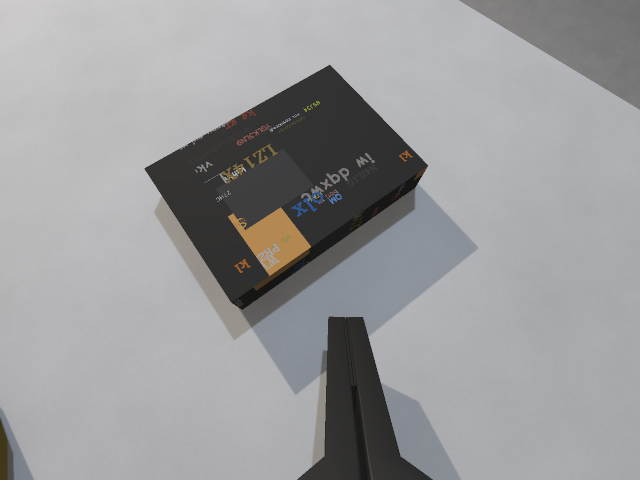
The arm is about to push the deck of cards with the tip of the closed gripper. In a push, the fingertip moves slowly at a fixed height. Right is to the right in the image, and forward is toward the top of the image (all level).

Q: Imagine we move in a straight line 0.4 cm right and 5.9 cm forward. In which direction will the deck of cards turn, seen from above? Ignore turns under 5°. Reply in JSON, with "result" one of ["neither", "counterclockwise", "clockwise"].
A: {"result": "counterclockwise"}
